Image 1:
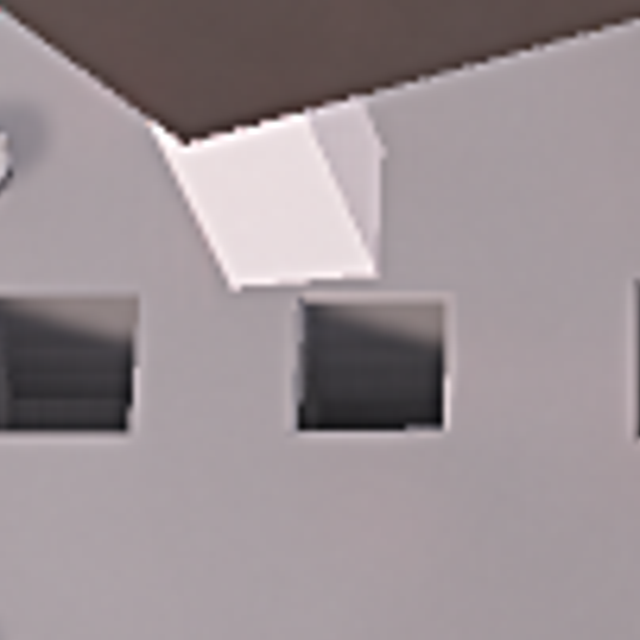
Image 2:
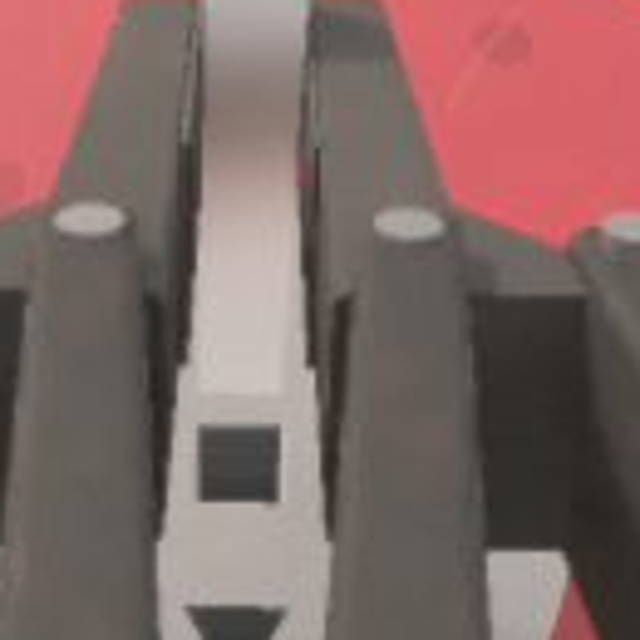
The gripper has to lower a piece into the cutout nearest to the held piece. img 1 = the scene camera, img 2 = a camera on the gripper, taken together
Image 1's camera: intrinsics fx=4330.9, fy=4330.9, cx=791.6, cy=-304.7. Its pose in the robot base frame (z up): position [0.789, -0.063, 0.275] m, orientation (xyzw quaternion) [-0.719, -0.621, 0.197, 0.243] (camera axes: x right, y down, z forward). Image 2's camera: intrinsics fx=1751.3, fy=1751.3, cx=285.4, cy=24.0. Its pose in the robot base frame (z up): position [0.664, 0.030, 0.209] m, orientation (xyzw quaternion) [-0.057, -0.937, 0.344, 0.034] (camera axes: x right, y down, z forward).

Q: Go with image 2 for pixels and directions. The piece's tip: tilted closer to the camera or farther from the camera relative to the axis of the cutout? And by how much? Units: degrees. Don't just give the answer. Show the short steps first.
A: If it were straight, the piece would be seen about 30° from end-on
It's seen about 39° from end-on
Its back end leans 39 - 30 = 9° farther from the camera, so its tip points closer to the camera
Answer: 9 degrees closer

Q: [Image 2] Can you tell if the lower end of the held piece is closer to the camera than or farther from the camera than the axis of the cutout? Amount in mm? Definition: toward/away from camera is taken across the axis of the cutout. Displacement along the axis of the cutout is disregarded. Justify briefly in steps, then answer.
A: Image 2: tip at (240, 361), cutout at (239, 463)
Image 1: tip at (309, 219), cutout at (373, 361)
Let g be the gap along the axis, d the offset away from image 2's camera, and s the offset to the right in image 2
s ≈ -0.1 mm
In image 2 it looks 11.1 mm out along the axis: 0.44 g + 0.9 d = 11.1
In image 1 it looks -2.8 mm across the axis (right is positive): -0.99 d + 0.14 s = -2.8
Solving: g = 19.5 mm, d = 2.8 mm
Answer: 2.8 mm farther

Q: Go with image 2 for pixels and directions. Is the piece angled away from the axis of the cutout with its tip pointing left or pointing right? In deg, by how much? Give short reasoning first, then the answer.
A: Tip at (240, 361)
30 mm back along its center line: (248, 169)
If it were straight, that would be at (241, 208)
The difference has a component of 6.2 px right
At about 10.06 px/mm, that's 6.2 / 10.06 = 0.6 mm
Its back end leans asin(0.6 / 30) = 1° that way, so its tip points left
Answer: 1 degree left

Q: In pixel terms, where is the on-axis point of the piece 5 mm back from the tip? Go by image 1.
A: (290, 178)

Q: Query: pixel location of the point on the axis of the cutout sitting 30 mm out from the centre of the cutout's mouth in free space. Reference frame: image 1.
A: (344, 128)

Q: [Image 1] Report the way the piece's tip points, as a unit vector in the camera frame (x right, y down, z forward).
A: [0.15, 0.60, 0.79]

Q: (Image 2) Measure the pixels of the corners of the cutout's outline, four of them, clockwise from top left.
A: (200, 426), (279, 427), (279, 501), (198, 500)

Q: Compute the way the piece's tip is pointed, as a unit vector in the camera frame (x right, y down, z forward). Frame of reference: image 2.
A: [-0.04, 0.77, 0.64]

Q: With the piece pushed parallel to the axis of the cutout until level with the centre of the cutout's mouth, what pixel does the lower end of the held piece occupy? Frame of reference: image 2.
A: (239, 441)

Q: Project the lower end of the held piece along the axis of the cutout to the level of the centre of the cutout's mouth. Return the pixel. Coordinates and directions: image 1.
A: (329, 362)
